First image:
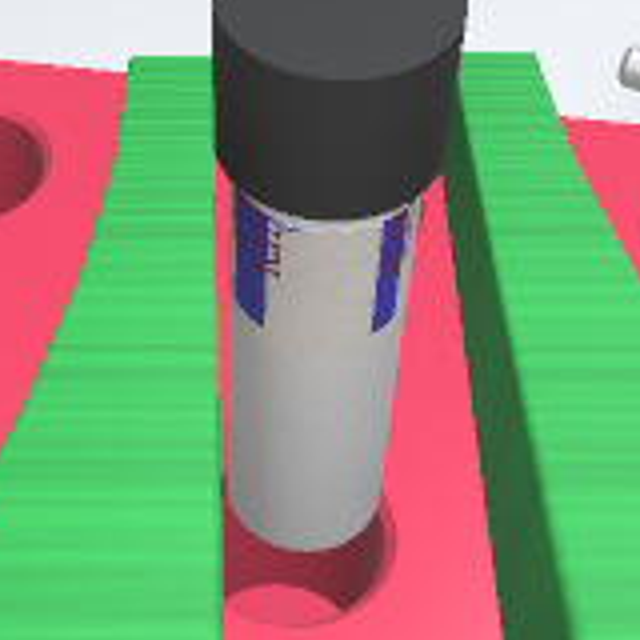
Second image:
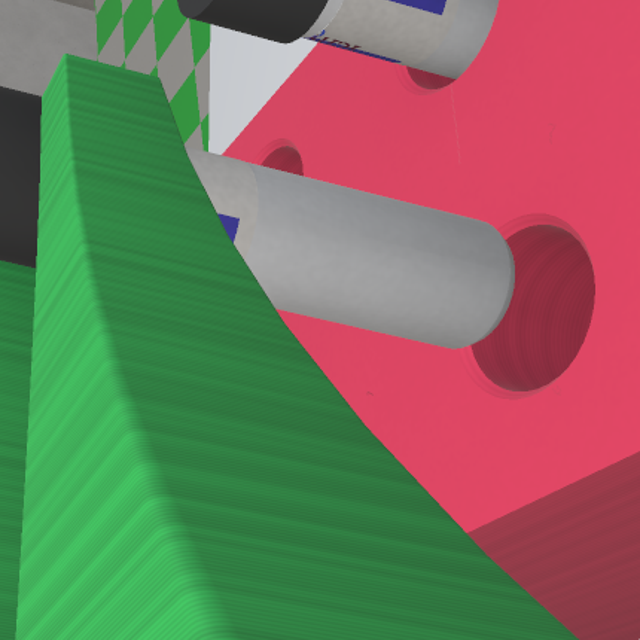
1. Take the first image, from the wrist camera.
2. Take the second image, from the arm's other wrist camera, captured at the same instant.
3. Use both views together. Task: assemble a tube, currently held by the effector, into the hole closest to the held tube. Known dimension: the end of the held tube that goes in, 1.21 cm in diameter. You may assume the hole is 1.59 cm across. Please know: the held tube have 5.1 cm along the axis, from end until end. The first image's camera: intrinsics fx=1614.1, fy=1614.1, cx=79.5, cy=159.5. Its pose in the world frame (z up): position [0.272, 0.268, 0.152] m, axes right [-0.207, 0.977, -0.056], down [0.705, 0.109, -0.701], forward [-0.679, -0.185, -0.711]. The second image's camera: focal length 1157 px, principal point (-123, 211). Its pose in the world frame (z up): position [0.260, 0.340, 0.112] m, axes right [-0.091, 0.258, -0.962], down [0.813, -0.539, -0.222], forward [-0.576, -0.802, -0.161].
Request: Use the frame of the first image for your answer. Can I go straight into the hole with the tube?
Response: Yes. It's lined up and straight, so push it straight in.
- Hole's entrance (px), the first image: (288, 529)
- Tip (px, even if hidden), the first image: (301, 490)
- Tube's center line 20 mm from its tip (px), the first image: (313, 335)
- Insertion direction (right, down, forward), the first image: [0.06, 0.70, 0.71]
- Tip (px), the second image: (471, 286)
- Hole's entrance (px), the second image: (519, 305)
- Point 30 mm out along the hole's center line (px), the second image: (225, 235)
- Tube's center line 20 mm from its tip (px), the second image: (274, 239)
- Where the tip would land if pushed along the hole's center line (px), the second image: (525, 299)
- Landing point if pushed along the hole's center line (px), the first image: (299, 529)

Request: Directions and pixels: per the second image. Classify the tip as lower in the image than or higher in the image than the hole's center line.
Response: Higher

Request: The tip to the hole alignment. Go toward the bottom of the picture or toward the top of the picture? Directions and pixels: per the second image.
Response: Down
